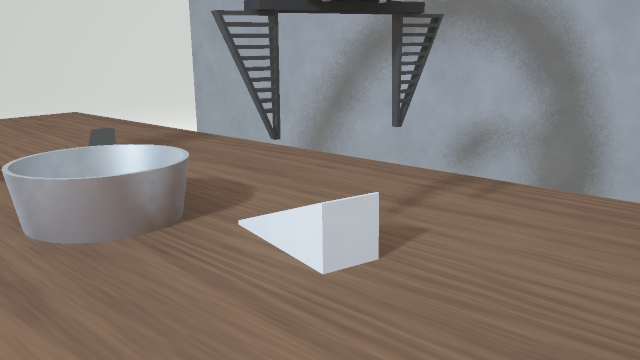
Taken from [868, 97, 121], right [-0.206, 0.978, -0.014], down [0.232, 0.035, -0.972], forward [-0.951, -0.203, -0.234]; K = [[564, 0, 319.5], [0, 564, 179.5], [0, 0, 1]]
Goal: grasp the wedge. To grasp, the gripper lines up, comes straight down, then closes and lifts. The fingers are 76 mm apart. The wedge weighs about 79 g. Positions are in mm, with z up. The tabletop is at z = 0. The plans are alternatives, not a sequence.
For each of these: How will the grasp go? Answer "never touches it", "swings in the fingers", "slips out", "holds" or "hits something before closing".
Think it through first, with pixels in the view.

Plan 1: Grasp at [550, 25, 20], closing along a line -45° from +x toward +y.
Open fingertips: [258, 228] and [364, 206]
Their height above the table: 20 mm
Way in: clear.
The fingers overlap it by 8 mm from their tips.
Width at the pads: 37 mm
Once gripped, the pads press on it head-on.
Weight: about 79 g
Center of mass: [314, 226], 2 mm horizontally from the middle of where it's gripped
The pads can hold that.
Answer: holds

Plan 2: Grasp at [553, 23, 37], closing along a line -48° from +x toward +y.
Open fingertips: [250, 199] and [363, 181]
Their height above the table: 37 mm
Way in: clear.
Between the pads: nothing. They close 8 mm short of it.
Answer: never touches it

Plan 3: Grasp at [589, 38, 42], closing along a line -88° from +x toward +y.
Open fingertips: [251, 196] and [394, 200]
Their height above the table: 42 mm
Way in: clear.
Between the pads: nothing. They close 2 mm short of it.
Answer: never touches it

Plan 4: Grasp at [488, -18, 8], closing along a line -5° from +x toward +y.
Open fingertips: [254, 219] and [293, 191]
Their height above the table: 8 mm
Way in: a finger hits the wedge at [255, 216].
Answer: hits something before closing

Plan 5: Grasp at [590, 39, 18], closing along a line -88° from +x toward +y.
Open fingertips: [253, 239] and [394, 246]
Their height above the table: 18 mm
Way in: clear.
The fingers overlap it by 22 mm from their tips.
They meet a corner or a slope.
That's too steep for friction to hold.
Answer: slips out

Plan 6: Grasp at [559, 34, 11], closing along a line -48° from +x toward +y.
Open fingertips: [267, 247] and [378, 224]
Their height above the table: 11 mm
Way in: clear.
The fingers overlap it by 21 mm from their tips.
Width at the pads: 38 mm
Once gripped, the pads press on it head-on.
Weight: about 79 g
Center of mass: [314, 226], 12 mm horizontally from the middle of where it's gripped
The pads can hold that.
Answer: holds
